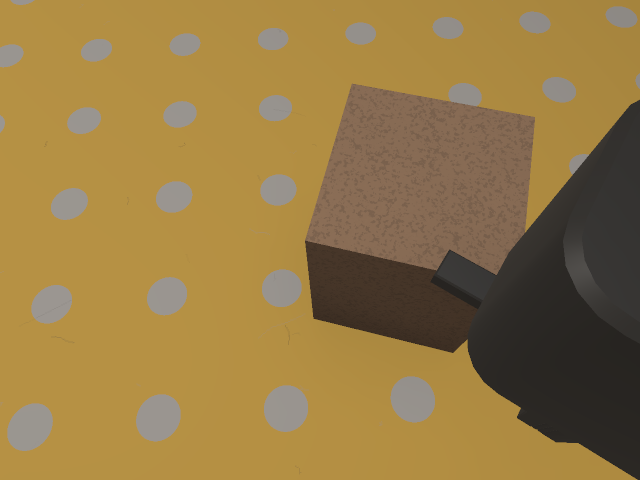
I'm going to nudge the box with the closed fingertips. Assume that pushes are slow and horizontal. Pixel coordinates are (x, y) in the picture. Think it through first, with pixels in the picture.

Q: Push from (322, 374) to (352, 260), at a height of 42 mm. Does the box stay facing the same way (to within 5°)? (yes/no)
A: Center of mass: (407, 232)
Looking along the push, its line passes 18 mm left of the center of mass.
Pushing on the left turns it clockwise.
Answer: no
